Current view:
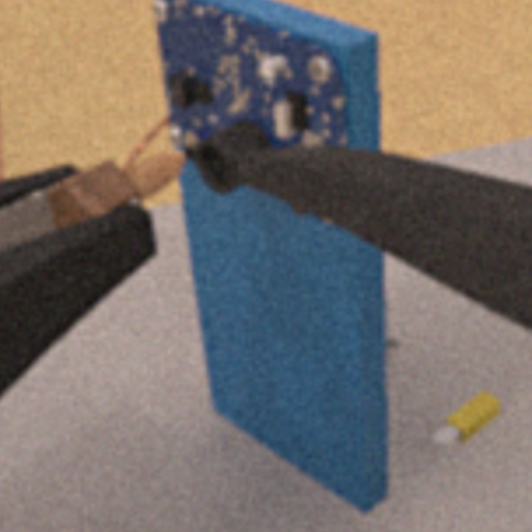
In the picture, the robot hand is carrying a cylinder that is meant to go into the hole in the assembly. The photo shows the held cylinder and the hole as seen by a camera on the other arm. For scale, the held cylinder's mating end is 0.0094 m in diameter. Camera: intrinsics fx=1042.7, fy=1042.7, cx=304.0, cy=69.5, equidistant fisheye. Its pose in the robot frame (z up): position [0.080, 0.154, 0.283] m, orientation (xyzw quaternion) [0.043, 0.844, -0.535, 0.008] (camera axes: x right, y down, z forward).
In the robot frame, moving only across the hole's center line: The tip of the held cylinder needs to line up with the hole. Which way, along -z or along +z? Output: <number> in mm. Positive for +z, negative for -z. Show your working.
Move toward the bottom of the picture ≈ 6.7 mm, along [-0.38, 0.44, -0.81]
Move to the far side ≈ 4.6 mm, along [0.54, -0.61, -0.58]
z: 6.7 × -0.81 + 4.6 × -0.58 = -8.1 mm
Answer: -8.1

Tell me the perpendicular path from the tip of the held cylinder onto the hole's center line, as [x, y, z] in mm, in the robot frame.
[-0.1, 0.1, -8.1]

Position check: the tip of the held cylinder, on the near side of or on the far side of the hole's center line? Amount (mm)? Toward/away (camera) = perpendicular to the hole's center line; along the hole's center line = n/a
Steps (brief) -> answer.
Tip at [180, 157], hole at [213, 167]
Gap along the axis ≈ 10.6 mm
Pushed straight in, it lands at [209, 142]
Its miss has a component of 8.6 px to the near side
Scale that way ≈ 1.88 px/mm
Offset = 8.6 / 1.88 = 4.6 mm
Answer: Near side, 4.6 mm

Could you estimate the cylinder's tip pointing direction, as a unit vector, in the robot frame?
[-0.66, -0.75, 0.01]

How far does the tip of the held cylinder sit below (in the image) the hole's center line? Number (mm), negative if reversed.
-6.7

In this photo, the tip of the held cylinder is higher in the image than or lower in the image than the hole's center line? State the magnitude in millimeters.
Higher, 6.7 mm

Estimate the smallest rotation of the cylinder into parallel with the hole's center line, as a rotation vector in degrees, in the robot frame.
[0, 0, -7]

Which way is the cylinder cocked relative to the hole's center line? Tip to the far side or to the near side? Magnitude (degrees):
Far side, 6 deg

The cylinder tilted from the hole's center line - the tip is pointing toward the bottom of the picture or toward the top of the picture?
Up

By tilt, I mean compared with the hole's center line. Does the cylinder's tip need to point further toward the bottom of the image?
Yes

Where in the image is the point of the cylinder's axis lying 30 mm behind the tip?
[99, 207]

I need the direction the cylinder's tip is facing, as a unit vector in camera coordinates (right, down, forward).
[0.61, -0.38, 0.70]

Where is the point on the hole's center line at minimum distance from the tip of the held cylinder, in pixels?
[183, 182]

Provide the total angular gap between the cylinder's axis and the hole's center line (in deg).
7 deg
